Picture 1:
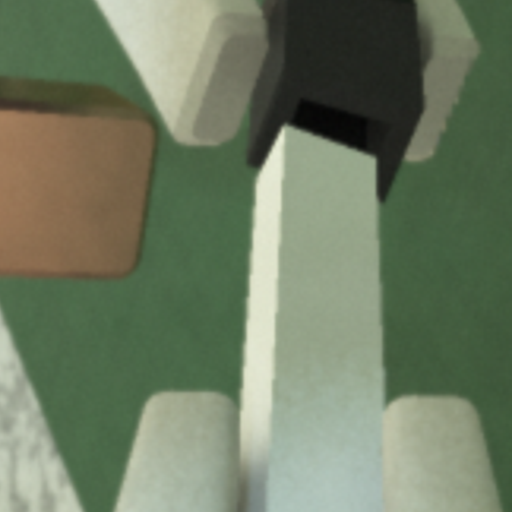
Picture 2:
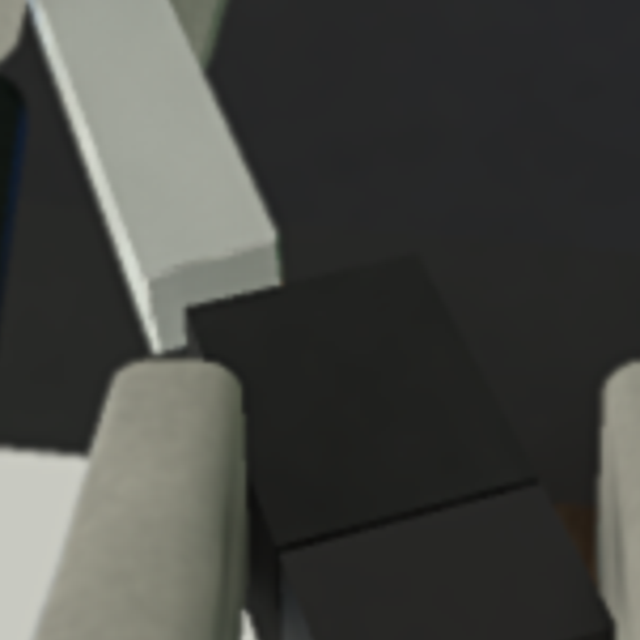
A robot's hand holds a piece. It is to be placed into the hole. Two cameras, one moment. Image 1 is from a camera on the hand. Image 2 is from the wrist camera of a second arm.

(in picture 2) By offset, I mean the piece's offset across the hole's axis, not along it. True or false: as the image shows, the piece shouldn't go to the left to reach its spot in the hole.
True
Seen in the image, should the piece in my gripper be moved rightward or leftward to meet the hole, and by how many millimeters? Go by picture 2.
Rightward, 2.9 mm
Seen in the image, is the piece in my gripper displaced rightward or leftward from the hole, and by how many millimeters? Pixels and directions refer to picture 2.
Leftward, 2.9 mm
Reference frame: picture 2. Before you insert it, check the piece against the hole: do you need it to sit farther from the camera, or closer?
Closer
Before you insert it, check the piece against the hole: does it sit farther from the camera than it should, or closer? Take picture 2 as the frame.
Farther
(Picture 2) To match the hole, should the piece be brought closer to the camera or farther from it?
Closer
